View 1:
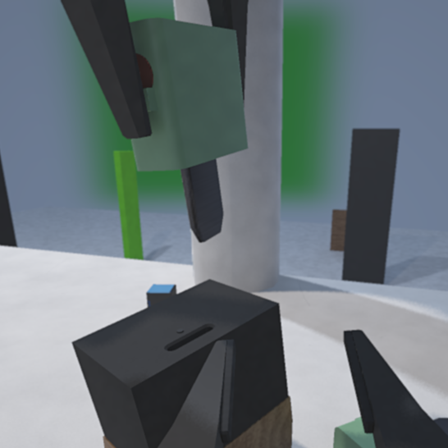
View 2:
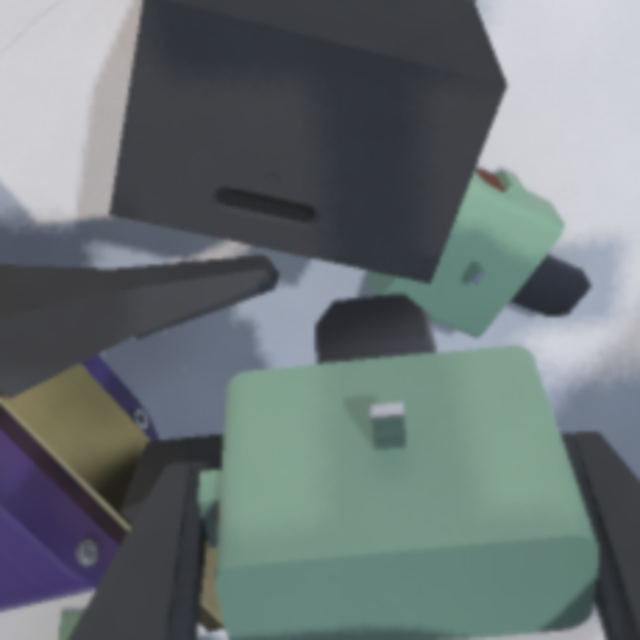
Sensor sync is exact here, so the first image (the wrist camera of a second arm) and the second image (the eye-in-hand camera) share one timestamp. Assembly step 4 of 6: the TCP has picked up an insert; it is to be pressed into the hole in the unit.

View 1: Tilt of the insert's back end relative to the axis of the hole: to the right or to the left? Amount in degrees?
1 deg right

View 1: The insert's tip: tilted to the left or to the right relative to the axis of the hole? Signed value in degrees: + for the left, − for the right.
1

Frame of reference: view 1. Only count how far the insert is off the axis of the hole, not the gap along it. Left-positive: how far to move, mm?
10.6 mm

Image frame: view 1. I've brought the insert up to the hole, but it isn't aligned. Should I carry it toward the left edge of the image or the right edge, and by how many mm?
The left edge, 10.6 mm

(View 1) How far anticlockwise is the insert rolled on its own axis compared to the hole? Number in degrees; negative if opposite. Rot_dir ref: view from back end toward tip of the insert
20

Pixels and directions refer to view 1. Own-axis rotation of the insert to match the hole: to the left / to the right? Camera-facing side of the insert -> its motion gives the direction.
Left

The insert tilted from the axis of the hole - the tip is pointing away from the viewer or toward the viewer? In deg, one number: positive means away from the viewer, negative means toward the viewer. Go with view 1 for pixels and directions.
-1

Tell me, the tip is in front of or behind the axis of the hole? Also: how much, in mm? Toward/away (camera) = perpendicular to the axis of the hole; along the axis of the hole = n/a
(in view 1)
10.5 mm behind

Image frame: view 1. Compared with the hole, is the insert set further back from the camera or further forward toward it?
Further back

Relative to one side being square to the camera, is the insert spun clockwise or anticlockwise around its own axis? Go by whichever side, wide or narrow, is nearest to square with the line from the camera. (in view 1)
Clockwise
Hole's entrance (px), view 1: [190, 336]
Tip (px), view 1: [210, 236]
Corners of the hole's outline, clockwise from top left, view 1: [164, 347], [208, 323], [214, 326], [171, 350]
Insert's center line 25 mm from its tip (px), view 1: [196, 144]
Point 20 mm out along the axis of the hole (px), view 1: [177, 272]
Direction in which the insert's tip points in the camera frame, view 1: [0.10, 0.91, 0.41]
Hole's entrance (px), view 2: [265, 207]
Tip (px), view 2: [369, 302]
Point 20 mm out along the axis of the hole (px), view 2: [260, 277]
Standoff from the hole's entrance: 24.9 mm
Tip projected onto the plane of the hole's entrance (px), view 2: [361, 211]
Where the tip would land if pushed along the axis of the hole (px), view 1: [222, 313]

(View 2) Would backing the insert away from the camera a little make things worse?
Yes

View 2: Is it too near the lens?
No
